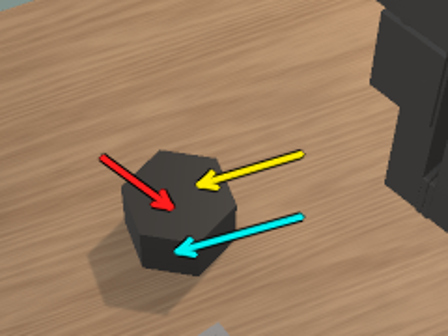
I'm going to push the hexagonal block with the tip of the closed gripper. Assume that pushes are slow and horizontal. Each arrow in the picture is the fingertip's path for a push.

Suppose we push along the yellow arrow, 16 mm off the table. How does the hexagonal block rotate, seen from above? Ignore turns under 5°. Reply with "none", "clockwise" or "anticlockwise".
anticlockwise
